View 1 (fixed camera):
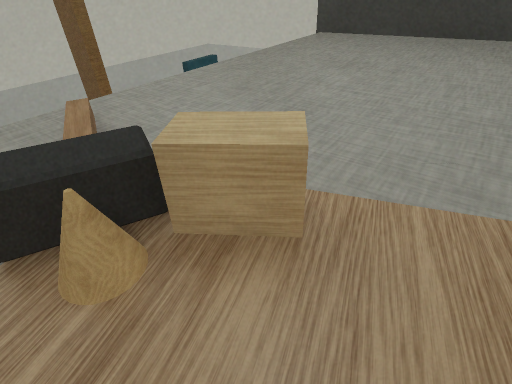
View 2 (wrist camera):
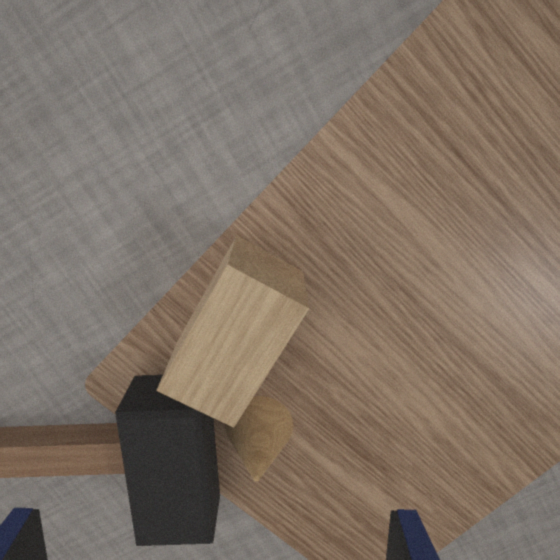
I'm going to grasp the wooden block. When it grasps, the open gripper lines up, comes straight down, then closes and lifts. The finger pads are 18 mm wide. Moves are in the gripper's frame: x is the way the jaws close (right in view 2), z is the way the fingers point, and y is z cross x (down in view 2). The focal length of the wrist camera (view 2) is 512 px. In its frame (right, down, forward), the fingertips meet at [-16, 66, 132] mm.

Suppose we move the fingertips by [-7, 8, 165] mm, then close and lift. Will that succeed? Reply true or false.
true

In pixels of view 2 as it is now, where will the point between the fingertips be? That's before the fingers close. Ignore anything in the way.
[236, 318]
